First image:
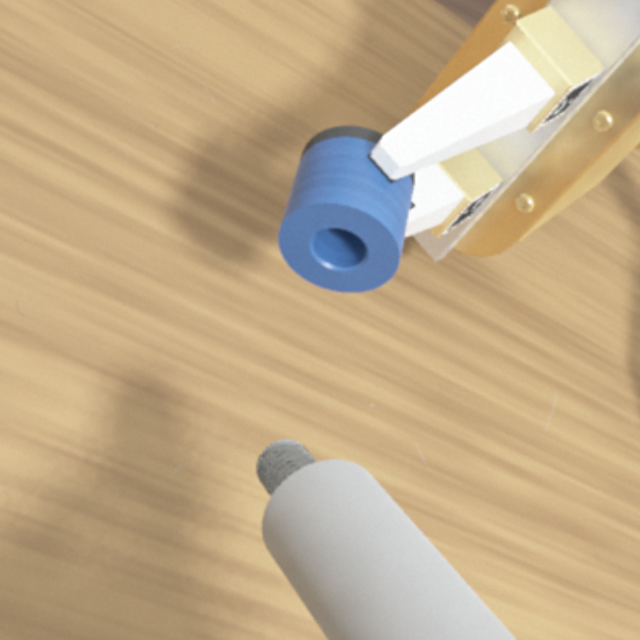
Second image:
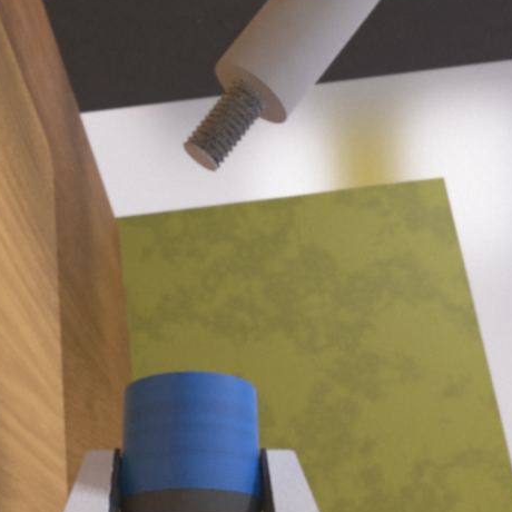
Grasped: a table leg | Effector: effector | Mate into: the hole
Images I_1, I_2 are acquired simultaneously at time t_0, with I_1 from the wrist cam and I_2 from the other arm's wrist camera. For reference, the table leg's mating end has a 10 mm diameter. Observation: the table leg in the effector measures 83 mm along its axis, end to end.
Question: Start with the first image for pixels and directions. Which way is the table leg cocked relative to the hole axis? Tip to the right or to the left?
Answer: left
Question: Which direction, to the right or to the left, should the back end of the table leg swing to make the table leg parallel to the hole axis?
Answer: left
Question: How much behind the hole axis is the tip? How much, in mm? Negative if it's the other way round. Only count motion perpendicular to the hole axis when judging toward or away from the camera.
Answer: -2.8
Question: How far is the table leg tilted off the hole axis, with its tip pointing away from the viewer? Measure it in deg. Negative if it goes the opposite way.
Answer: 34
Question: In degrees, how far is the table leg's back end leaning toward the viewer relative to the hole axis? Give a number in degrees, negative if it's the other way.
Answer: 34
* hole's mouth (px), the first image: [339, 250]
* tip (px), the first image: [282, 463]
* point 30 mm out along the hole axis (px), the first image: [311, 361]
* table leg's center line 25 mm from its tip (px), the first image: [336, 534]
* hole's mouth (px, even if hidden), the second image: [189, 394]
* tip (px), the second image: [199, 158]
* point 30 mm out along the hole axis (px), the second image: [188, 256]
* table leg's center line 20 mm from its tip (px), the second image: [252, 90]
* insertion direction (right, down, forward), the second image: [0.00, 0.90, -0.44]
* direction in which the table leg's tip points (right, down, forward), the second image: [-0.61, 0.79, -0.10]
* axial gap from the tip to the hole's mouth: 55.9 mm
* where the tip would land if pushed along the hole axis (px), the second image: [202, 396]
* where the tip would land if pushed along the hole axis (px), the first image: [338, 239]
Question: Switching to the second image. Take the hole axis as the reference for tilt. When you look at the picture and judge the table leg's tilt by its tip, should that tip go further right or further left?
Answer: The tip should go further right.
